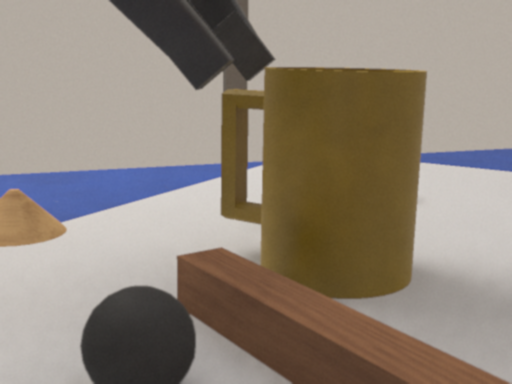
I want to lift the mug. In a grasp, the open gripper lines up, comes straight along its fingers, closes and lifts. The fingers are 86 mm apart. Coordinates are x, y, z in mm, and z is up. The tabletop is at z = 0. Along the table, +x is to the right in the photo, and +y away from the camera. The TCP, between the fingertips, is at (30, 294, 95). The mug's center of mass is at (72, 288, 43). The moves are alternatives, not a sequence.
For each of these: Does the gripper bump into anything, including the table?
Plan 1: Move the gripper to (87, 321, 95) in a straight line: Yes.
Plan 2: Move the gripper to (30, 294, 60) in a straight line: No.
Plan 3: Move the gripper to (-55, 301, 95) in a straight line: No.
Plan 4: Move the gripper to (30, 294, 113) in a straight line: No.
